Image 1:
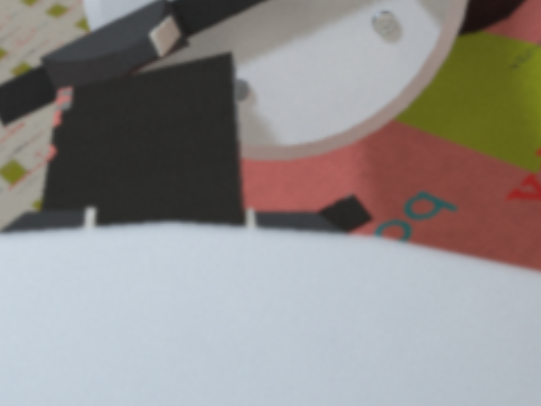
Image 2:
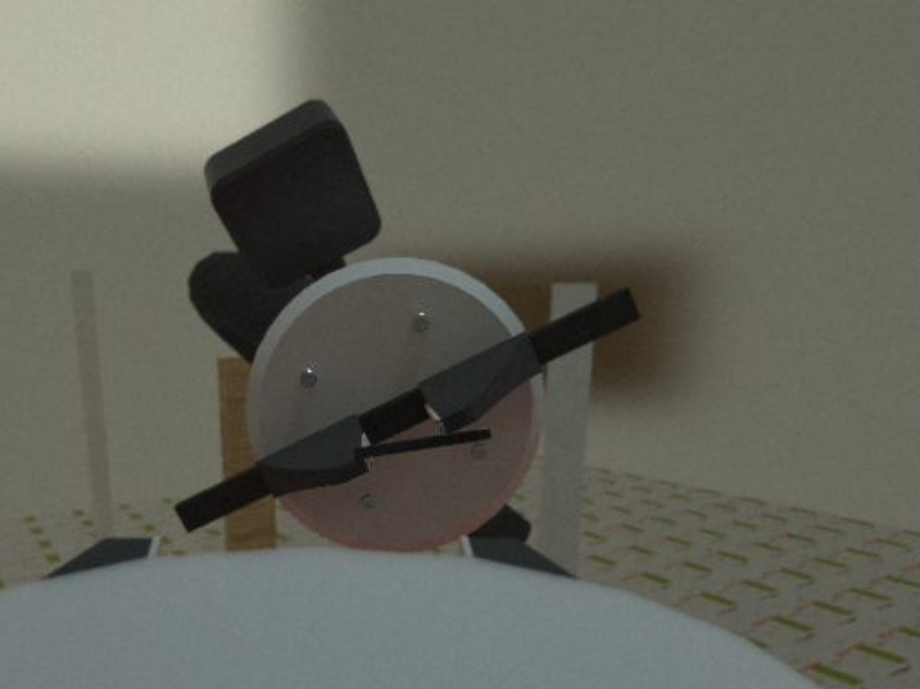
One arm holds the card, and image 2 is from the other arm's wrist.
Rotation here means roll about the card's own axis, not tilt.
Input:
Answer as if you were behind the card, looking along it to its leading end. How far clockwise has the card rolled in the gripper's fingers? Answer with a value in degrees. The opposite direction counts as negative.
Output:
-17
